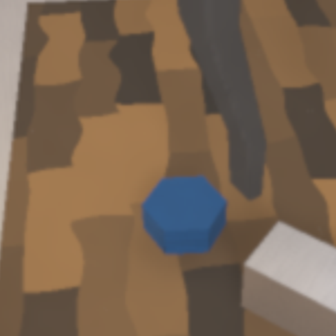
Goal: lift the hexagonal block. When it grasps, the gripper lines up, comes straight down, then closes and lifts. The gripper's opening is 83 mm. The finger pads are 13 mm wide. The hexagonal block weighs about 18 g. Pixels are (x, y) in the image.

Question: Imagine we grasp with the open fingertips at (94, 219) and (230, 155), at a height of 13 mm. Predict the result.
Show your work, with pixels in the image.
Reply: Way in: clear.
The fingers overlap it by 5 mm from their tips.
They meet a corner or a slope.
That's too steep for friction to hold.
Answer: It slips out as the fingers close.
